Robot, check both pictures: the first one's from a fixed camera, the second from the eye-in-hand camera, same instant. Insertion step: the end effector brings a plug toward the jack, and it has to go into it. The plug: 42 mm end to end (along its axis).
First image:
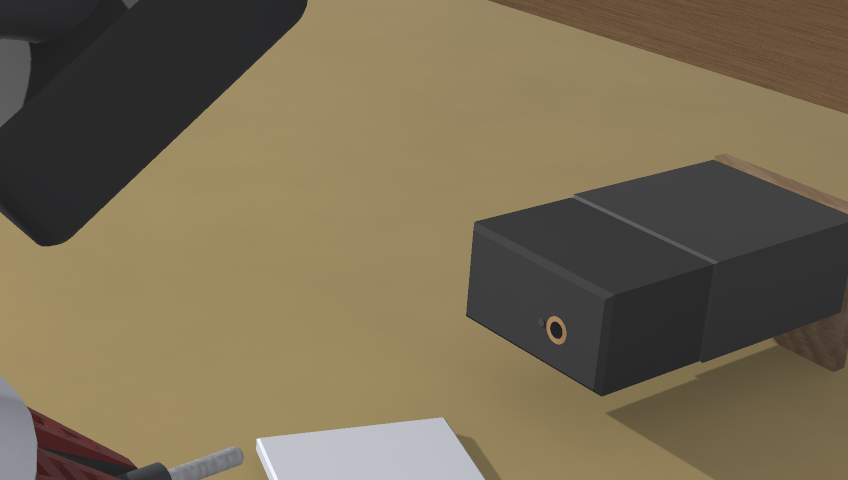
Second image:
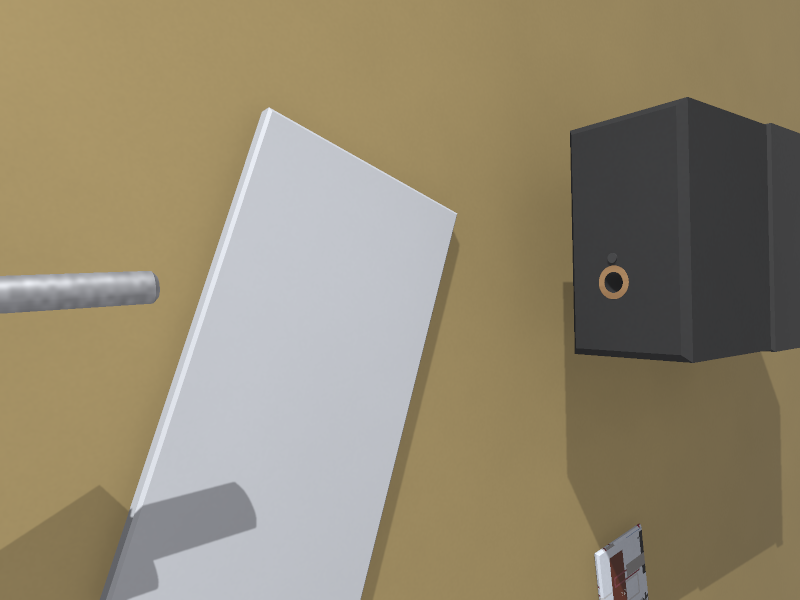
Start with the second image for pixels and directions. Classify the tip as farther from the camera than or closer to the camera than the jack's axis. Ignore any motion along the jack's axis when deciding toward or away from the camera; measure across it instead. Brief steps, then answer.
The second image: tip at (156, 286), jack at (613, 282)
The first image: tip at (239, 454), jack at (556, 330)
Let g be the gap along the axis, d the offset away from the second image's camera, and s the offset downward in the second image
s ≈ 0.2 mm
In the second image it looks 52.5 mm out along the axis: 0.55 g + 0.83 d = 52.5
In the first image it looks 4.5 mm across the axis (down is positive): 0.8 d + 0.6 s = 4.5
Solving: g = 87.2 mm, d = 5.5 mm
Answer: farther

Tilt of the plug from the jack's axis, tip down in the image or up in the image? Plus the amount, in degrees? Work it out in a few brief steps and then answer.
Tip at (156, 286)
10 mm back along its center line: (63, 291)
If it were straight, that would be at (63, 287)
The difference has a component of 3.9 px down in the image
At about 8.92 px/mm, that's 3.9 / 8.92 = 0.4 mm
Its rear end leans asin(0.4 / 10) = 2° that way, so its tip points up in the image
Answer: up, 2 degrees
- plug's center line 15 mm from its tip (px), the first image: (176, 477)
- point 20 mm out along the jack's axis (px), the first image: (492, 350)
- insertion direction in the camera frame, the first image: [0.78, -0.20, 0.59]
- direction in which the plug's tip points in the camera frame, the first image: [0.76, -0.21, 0.62]
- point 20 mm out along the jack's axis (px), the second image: (549, 282)
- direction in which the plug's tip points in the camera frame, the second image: [0.80, -0.07, 0.60]
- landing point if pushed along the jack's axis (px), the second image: (590, 283)
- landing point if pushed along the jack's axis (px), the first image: (554, 350)

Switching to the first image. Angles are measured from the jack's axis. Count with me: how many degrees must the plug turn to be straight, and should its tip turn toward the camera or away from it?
2 degrees, toward the camera.

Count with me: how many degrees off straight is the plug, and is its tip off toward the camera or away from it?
2 degrees, away from the camera.
